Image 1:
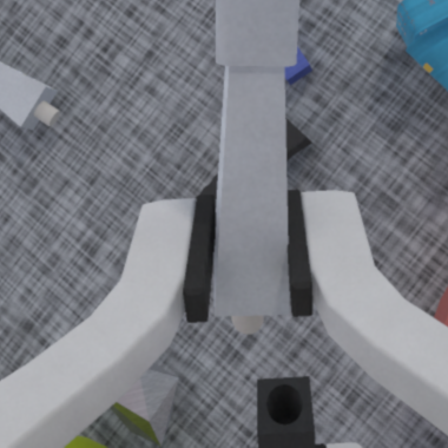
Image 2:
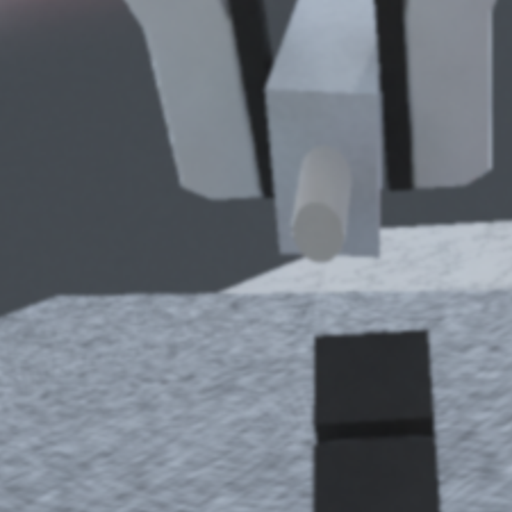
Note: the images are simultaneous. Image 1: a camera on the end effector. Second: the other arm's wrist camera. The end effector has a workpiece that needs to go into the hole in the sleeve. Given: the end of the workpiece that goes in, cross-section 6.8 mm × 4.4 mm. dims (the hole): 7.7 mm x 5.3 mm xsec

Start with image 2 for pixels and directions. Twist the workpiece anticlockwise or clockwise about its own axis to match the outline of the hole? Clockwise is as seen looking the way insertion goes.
clockwise
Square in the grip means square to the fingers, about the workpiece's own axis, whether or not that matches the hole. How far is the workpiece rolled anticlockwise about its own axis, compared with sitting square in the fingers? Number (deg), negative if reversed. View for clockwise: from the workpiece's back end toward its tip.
3
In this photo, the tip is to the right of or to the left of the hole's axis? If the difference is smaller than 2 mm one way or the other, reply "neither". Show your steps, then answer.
Tip at (318, 233), hole at (376, 381)
Gap along the axis ≈ 16.4 mm
Pushed straight in, it lands at (317, 383)
Its miss has a component of 59.0 px to the left
Scale that way ≈ 13.51 px/mm
Offset = 59.0 / 13.51 = 4.4 mm
=> left
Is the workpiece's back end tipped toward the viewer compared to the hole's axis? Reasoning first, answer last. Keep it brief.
Tip at (318, 233)
30 mm back along its center line: (347, 30)
If it were straight, that would be at (319, 21)
The difference has a component of 8.1 px away from the viewer
At about 9.15 px/mm, that's 8.1 / 9.15 = 0.9 mm
Its back end leans asin(0.9 / 30) = 2° that way, so its tip points toward the viewer
=> no
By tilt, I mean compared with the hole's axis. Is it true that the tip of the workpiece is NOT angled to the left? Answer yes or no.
no
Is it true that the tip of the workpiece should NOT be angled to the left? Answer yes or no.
yes
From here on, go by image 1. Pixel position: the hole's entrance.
(284, 403)
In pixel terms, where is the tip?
(247, 319)
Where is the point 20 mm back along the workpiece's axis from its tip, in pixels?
(250, 187)
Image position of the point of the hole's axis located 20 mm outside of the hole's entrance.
(278, 295)
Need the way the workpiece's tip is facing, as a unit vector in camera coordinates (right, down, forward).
[-0.04, 0.91, 0.42]
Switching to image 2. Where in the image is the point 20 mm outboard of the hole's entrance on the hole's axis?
(370, 202)
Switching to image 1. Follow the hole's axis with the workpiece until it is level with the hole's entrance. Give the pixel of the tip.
(254, 406)
